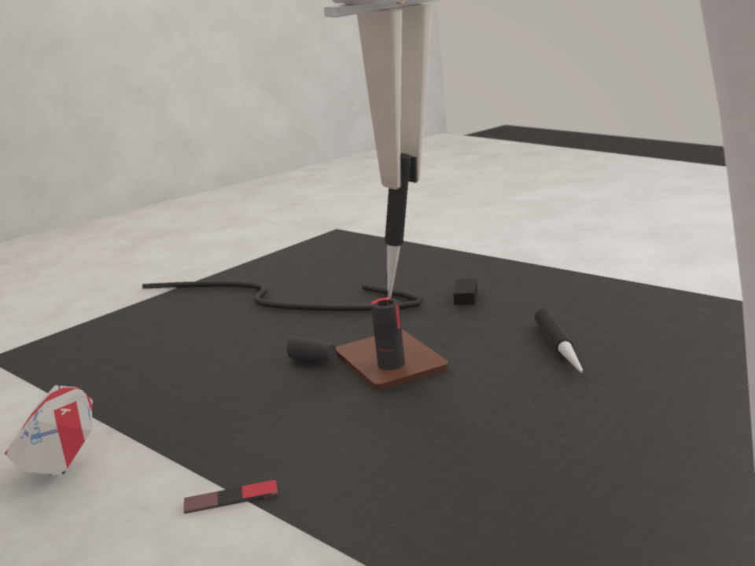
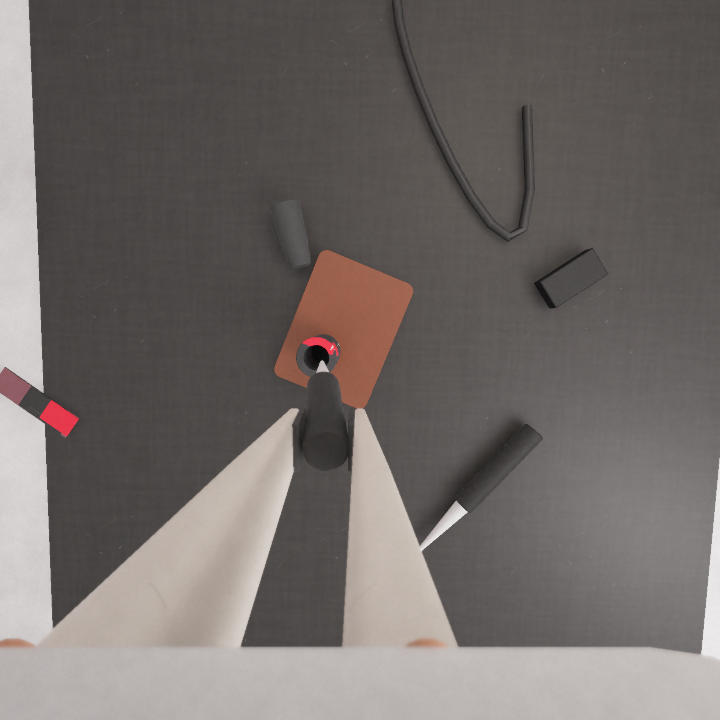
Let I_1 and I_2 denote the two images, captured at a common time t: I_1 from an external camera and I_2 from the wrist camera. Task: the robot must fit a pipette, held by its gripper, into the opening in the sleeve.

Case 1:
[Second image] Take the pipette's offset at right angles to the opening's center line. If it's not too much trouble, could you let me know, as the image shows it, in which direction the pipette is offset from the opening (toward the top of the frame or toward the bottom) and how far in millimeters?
Toward the bottom of the frame, 2 mm
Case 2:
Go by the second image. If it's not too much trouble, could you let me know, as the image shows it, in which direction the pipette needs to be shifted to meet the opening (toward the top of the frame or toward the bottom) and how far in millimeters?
Toward the top of the frame, 2 mm
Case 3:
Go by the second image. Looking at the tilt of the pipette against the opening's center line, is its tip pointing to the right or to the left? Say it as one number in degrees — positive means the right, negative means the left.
-5
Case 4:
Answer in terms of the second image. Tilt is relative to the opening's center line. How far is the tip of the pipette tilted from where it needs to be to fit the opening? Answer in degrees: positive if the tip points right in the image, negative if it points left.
-5°
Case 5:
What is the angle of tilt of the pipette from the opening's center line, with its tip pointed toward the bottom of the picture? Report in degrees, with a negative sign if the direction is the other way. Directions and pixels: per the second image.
-9
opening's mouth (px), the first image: (384, 302)
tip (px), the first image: (389, 297)
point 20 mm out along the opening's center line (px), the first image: (382, 278)
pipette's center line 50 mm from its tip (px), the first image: (394, 236)
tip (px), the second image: (322, 362)
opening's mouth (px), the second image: (316, 357)
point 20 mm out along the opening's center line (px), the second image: (312, 360)
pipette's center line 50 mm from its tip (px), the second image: (323, 390)
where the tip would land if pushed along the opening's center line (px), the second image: (322, 361)
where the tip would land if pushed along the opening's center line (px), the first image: (389, 301)
